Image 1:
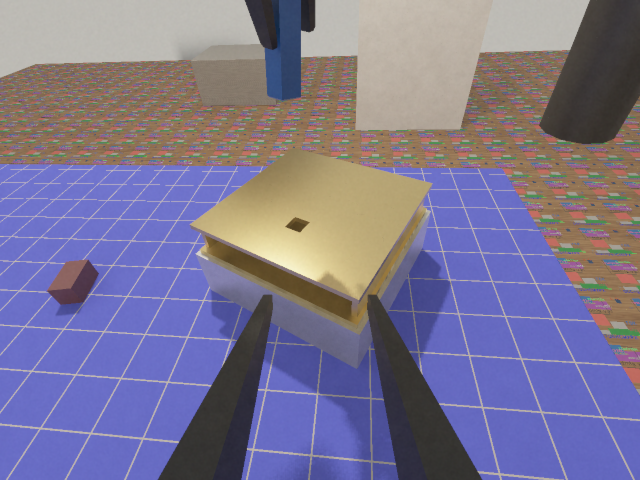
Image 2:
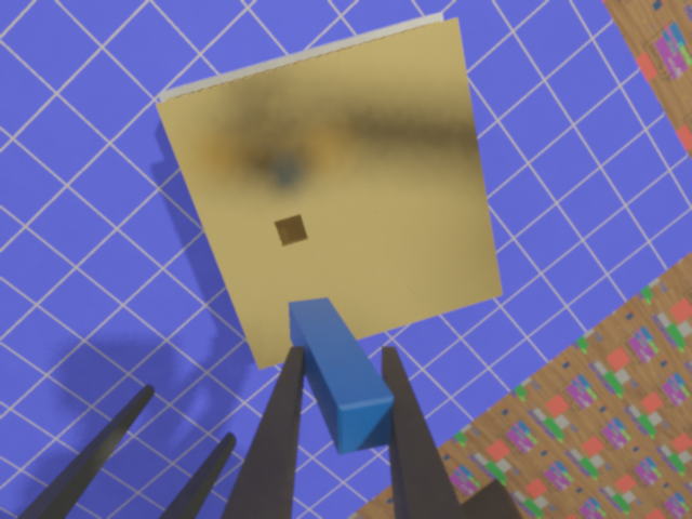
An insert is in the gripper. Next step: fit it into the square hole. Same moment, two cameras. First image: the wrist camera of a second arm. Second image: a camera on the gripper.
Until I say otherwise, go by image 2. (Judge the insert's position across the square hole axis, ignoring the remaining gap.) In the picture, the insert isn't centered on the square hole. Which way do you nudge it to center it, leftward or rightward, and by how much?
Leftward, 1 mm
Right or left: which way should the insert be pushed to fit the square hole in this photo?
It should be pushed to the left.
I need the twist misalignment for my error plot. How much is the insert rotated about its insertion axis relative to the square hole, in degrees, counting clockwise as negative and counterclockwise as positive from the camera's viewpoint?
-15°
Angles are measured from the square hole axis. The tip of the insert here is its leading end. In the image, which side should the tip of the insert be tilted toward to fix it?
Right
